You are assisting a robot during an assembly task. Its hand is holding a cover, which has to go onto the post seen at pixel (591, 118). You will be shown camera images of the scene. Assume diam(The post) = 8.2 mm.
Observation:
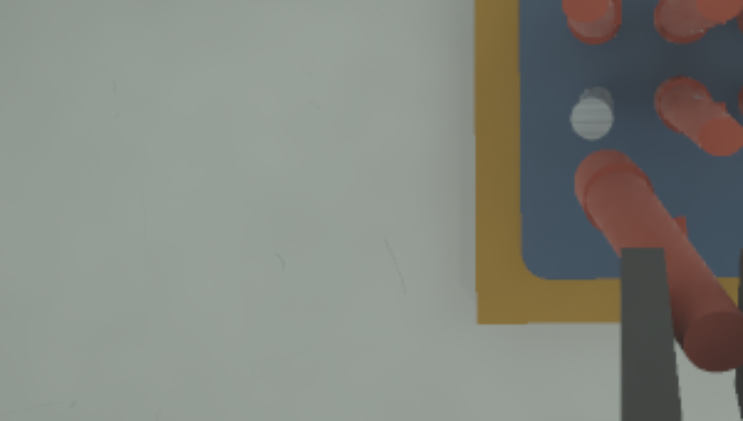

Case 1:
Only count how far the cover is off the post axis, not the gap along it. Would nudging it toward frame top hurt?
No
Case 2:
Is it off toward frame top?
No
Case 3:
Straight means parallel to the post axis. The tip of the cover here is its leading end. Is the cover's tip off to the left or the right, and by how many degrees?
The left, 7°
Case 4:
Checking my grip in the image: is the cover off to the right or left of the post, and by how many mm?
Right, 3 mm
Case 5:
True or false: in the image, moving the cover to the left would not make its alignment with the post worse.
True
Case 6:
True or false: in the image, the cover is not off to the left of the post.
True
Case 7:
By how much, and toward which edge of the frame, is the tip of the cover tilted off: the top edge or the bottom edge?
2° toward the top edge
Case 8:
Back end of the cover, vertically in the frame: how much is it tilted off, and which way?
2°, down
